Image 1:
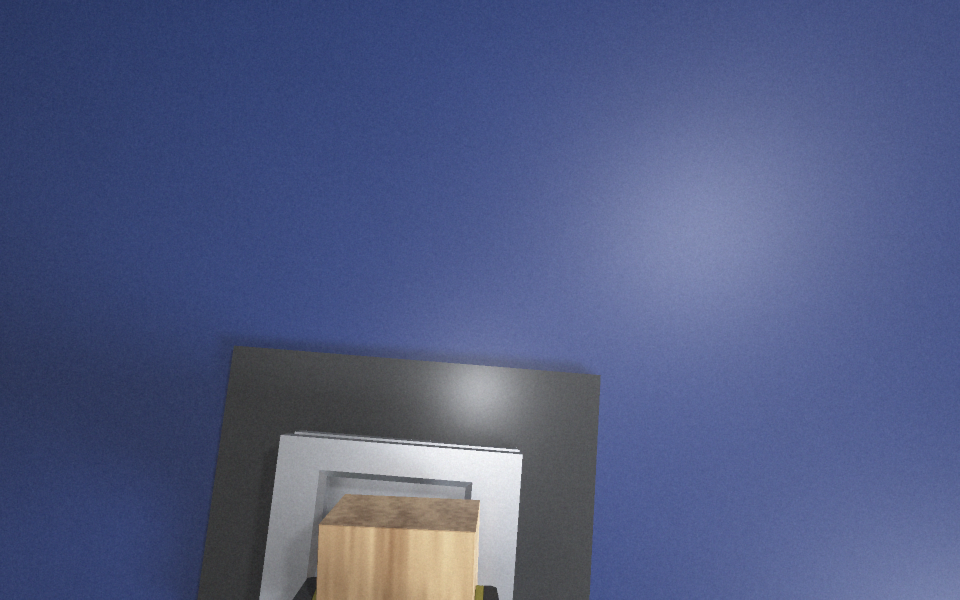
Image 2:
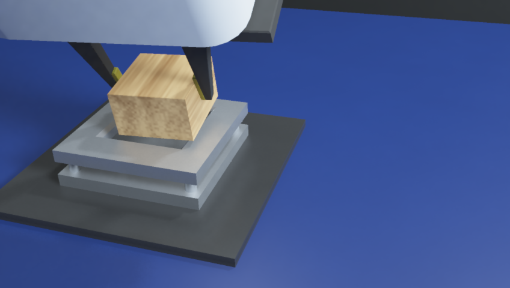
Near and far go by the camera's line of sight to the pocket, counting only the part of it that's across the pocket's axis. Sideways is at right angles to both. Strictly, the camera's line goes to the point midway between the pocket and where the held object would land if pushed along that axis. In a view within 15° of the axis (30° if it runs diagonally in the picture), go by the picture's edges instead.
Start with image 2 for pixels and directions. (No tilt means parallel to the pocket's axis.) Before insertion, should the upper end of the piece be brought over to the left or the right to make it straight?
right
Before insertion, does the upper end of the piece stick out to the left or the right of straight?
left
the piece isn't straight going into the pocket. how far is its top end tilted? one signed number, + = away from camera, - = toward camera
-6°
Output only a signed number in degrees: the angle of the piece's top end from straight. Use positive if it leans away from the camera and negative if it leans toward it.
-6
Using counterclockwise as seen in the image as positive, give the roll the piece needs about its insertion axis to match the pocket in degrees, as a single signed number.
-3
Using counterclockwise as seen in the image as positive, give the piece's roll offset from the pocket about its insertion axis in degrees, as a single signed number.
3
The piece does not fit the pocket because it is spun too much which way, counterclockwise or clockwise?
counterclockwise
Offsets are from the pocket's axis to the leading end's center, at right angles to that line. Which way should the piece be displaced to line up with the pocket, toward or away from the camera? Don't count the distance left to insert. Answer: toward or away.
away
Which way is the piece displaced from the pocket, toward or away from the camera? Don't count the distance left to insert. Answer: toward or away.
toward
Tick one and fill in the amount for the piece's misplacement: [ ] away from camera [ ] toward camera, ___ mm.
Toward camera, 3.4 mm
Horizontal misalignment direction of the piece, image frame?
right
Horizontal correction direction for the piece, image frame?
left
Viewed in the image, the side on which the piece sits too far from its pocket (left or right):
Right
